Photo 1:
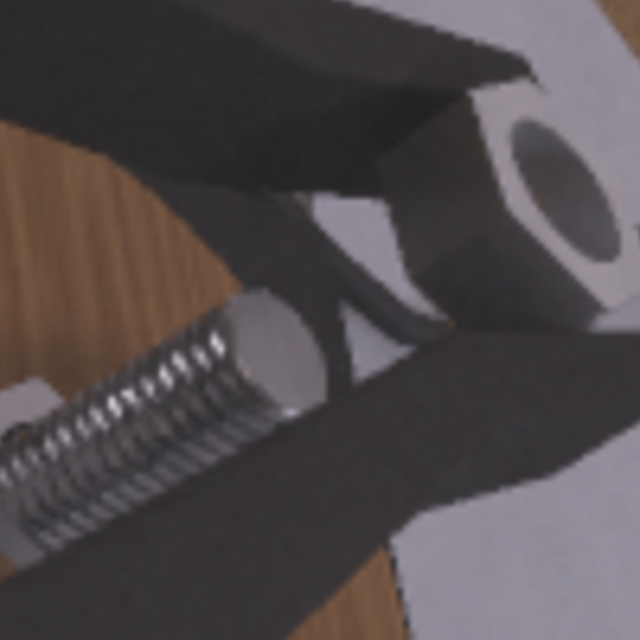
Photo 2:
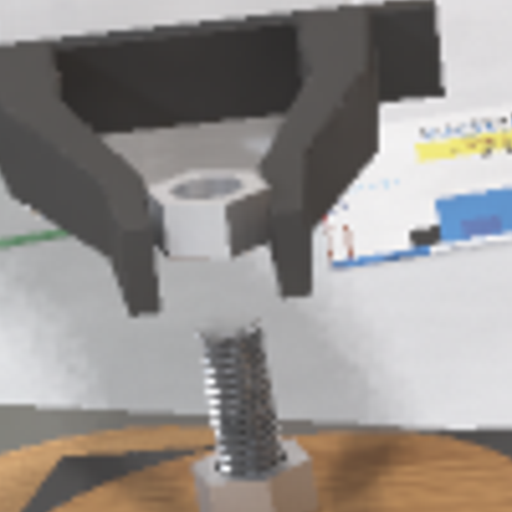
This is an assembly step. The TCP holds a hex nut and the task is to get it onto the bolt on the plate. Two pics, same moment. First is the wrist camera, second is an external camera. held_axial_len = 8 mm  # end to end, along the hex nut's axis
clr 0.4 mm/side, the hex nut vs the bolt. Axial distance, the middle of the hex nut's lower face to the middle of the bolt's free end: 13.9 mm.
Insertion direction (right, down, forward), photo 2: [0.12, 0.95, 0.30]
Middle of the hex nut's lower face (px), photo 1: (467, 258)
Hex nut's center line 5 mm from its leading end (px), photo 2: (209, 210)
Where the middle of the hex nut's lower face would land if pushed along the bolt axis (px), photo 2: (228, 331)
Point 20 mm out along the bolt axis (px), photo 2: (206, 196)
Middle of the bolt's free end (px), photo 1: (280, 351)
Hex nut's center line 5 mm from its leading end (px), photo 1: (525, 219)
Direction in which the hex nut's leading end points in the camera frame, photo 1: [-0.76, 0.50, 0.41]
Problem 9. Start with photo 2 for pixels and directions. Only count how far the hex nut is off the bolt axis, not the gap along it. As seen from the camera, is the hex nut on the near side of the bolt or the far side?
near
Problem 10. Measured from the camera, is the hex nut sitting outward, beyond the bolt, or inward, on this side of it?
Inward
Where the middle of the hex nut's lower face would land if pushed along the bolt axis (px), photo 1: (311, 353)
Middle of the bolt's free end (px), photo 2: (227, 323)
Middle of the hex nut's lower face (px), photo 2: (213, 242)
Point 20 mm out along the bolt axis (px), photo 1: (512, 209)
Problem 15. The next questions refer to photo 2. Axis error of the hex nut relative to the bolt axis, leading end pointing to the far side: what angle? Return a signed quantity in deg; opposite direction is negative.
0
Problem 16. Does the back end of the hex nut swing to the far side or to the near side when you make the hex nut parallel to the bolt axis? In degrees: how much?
0°
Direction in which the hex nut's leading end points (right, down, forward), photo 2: [0.07, 0.95, 0.30]
